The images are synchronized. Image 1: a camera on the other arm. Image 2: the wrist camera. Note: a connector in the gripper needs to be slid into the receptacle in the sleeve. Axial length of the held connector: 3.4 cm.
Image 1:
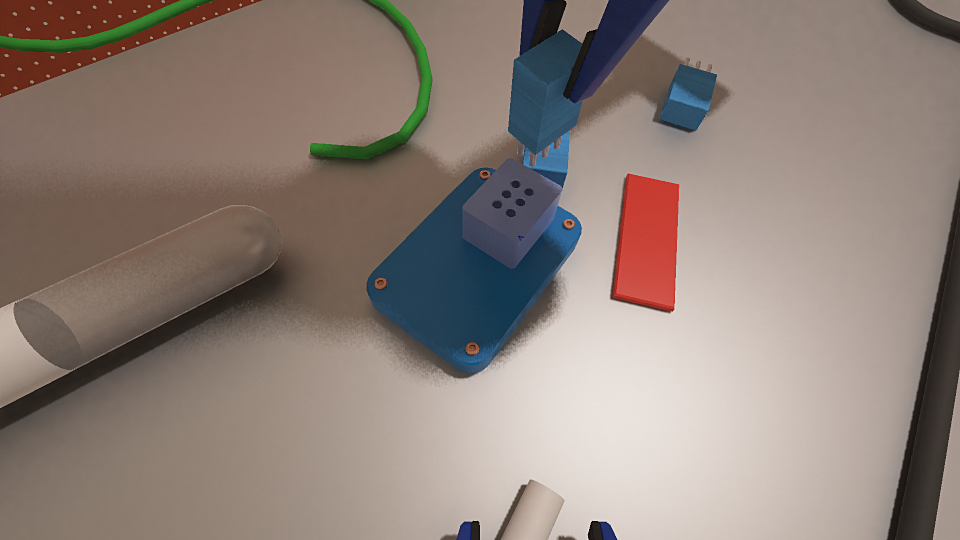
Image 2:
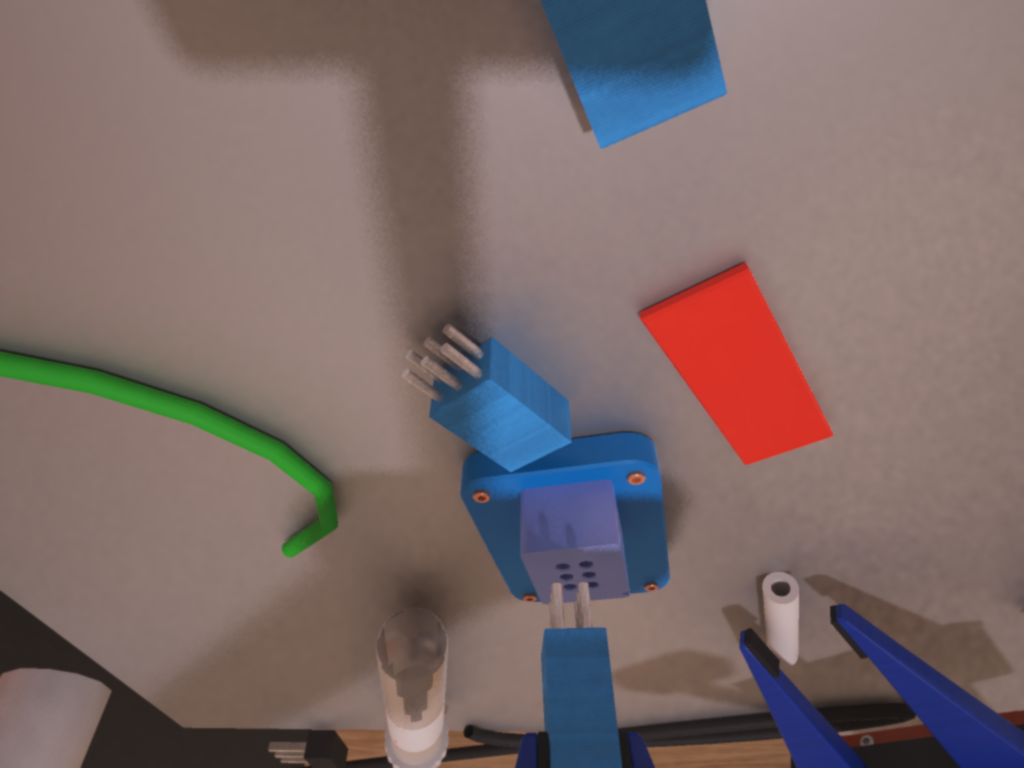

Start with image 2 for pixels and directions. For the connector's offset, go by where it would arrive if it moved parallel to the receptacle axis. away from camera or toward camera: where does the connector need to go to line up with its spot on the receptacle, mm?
away from camera, 13 mm
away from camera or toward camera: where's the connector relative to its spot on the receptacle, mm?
toward camera, 13 mm
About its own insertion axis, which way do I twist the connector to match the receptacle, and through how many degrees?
Counterclockwise, through 13 degrees.
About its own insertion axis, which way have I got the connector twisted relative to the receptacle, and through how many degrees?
Clockwise, through 13 degrees.
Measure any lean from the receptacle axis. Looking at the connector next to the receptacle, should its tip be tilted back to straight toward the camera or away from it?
Its tip should be tilted back away from the camera.
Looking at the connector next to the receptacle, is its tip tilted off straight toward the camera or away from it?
Its tip is tilted off toward the camera.
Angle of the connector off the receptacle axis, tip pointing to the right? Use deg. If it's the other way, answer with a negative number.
-1
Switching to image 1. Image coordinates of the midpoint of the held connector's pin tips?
(538, 150)
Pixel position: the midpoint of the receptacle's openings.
(513, 197)
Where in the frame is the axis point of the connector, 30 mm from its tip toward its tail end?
(552, 68)
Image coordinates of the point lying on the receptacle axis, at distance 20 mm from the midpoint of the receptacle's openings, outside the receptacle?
(521, 151)
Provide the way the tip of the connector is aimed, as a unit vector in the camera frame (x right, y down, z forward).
[-0.01, 0.42, 0.91]
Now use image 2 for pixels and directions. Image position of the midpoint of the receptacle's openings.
(577, 576)
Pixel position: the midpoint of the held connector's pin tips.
(567, 594)
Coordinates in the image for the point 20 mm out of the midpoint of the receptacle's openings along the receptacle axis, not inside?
(584, 669)
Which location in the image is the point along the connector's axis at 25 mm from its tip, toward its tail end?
(579, 736)
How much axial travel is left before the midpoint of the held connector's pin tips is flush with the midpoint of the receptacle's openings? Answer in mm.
10 mm
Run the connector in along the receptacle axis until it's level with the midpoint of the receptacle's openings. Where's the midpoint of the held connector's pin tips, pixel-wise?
(565, 549)
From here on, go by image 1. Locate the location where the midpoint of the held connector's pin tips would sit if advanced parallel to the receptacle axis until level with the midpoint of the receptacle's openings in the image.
(533, 171)
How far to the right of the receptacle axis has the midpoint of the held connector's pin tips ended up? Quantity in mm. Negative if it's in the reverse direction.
5
